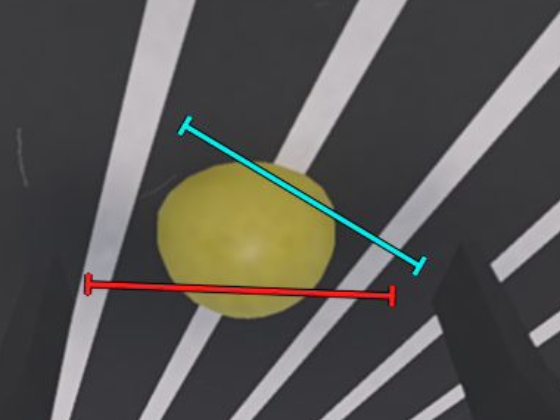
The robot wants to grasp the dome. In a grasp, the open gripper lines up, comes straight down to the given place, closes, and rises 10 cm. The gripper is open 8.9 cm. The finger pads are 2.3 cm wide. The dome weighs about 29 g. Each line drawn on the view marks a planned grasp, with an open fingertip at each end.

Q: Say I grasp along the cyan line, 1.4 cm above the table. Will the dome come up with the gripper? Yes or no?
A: No
